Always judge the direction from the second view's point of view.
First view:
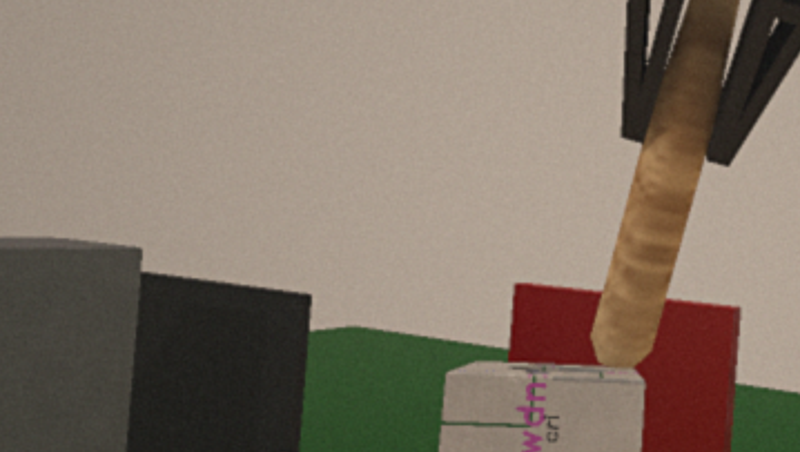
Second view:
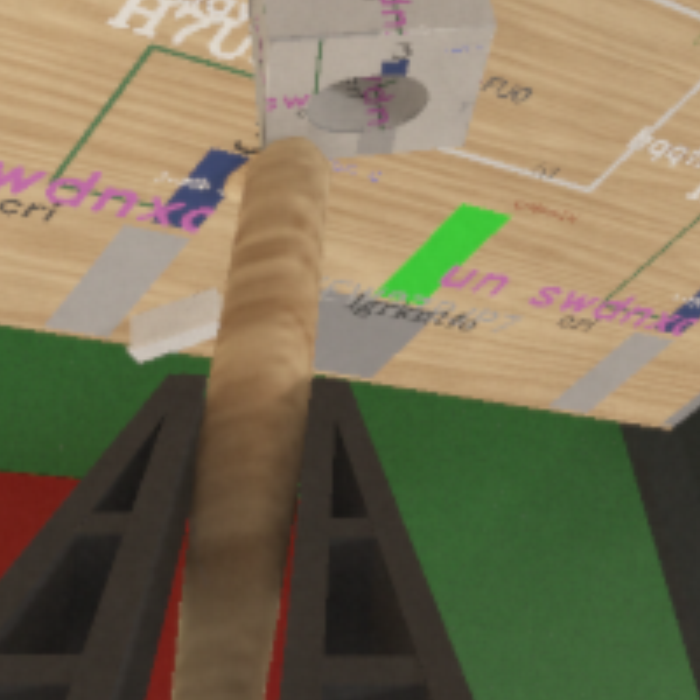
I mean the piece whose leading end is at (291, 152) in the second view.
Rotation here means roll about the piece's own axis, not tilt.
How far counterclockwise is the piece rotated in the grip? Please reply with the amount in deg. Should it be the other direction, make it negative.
22

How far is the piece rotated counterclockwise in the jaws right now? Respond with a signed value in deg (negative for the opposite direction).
22
